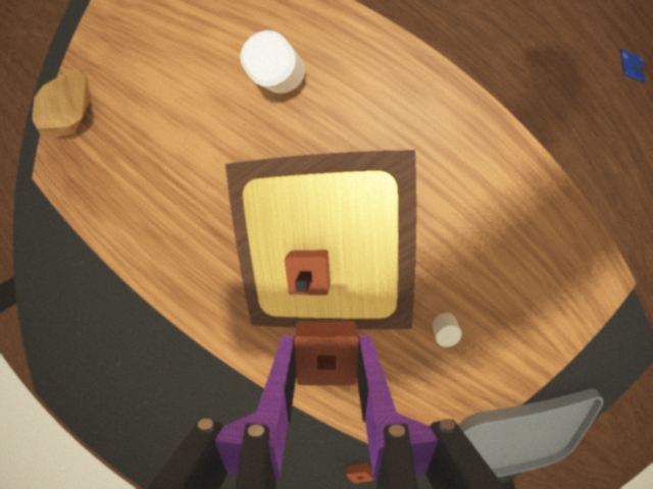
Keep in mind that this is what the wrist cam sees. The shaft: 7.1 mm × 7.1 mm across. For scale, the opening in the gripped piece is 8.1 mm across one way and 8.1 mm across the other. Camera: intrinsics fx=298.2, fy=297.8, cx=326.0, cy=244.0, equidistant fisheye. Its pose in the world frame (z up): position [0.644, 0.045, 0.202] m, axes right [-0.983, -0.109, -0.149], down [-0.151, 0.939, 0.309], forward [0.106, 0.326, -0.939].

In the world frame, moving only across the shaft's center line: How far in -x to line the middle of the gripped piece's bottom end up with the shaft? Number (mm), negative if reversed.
-22.9

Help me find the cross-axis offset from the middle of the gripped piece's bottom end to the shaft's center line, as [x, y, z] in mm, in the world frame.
[22.9, -6.2, 0.0]

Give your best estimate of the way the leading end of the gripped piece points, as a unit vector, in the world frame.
[0.14, 0.10, -0.99]

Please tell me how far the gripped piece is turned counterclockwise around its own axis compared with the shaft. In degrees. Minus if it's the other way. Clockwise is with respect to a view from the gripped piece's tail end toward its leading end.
-3.7

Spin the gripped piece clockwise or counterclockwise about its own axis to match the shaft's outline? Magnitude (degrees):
Counterclockwise, 3.7°

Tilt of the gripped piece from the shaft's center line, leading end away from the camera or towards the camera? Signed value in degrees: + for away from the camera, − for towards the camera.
7.3

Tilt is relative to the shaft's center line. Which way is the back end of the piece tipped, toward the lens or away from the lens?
Toward the lens

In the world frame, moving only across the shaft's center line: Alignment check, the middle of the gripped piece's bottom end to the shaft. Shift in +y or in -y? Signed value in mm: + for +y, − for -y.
-6.2

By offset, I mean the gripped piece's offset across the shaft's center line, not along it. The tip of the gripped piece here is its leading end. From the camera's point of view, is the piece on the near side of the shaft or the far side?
The far side.

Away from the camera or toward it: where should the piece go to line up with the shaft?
Toward it

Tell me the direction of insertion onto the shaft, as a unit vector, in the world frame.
[0.00, 0.00, -1.00]

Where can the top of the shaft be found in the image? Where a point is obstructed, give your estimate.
(300, 286)

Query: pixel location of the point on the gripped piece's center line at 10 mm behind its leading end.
(326, 357)

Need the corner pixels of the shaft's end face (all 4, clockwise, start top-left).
(294, 281), (306, 281), (307, 291), (295, 291)

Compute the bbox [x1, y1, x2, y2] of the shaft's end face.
[294, 281, 307, 291]

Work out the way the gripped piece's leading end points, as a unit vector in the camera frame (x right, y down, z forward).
[0.00, -0.23, 0.97]

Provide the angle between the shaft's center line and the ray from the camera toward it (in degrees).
29.5°

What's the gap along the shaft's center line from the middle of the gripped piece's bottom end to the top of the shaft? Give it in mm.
43.4 mm

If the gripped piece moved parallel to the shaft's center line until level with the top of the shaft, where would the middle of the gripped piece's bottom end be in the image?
(337, 301)

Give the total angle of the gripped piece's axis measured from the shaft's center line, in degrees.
9.8°
